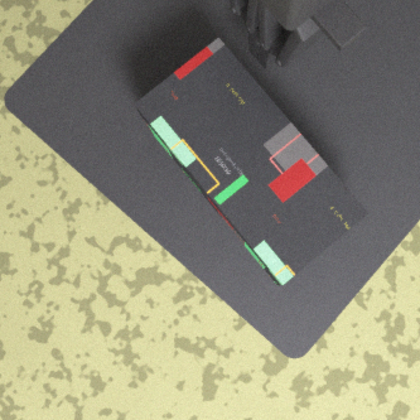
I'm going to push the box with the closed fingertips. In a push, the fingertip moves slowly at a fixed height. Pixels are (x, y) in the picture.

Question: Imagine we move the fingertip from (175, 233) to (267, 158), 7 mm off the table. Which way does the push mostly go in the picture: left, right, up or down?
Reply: right

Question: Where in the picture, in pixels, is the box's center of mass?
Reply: (249, 167)

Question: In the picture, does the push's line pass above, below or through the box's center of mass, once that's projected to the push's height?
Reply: Through it

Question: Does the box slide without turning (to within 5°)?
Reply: Yes
